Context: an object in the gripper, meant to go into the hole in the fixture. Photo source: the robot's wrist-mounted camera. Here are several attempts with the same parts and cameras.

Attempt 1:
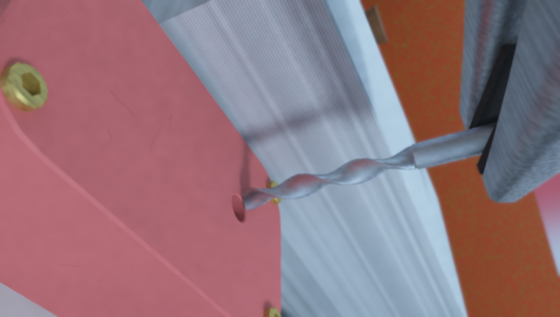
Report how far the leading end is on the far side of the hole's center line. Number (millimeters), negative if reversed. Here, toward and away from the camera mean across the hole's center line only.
3
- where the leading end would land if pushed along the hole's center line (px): [244, 199]
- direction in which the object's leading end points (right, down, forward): [-0.90, 0.25, 0.36]

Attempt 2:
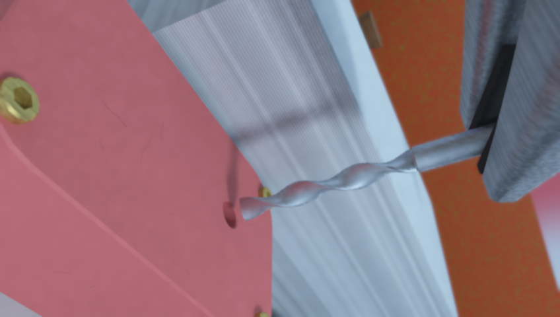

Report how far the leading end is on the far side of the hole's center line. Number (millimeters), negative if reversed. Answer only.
0
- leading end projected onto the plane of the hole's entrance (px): [230, 213]
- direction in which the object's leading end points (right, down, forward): [-0.91, 0.29, 0.31]

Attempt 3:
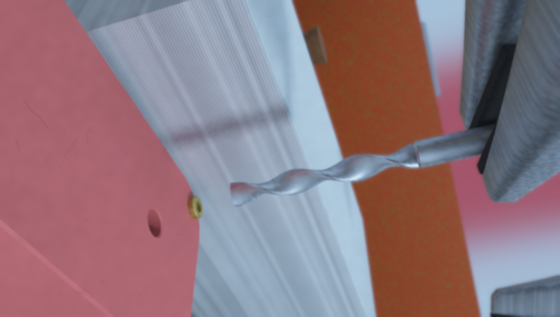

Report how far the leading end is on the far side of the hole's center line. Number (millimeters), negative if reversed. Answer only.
0
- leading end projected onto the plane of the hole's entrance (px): [152, 212]
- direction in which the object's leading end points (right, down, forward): [-0.95, 0.22, 0.21]

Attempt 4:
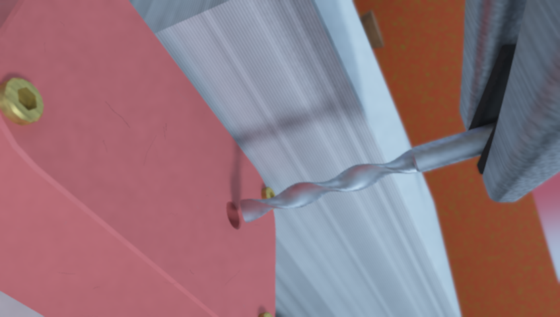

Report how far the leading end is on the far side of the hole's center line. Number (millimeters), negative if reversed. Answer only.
0
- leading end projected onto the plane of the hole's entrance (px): [234, 214]
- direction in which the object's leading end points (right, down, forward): [-0.90, 0.29, 0.31]
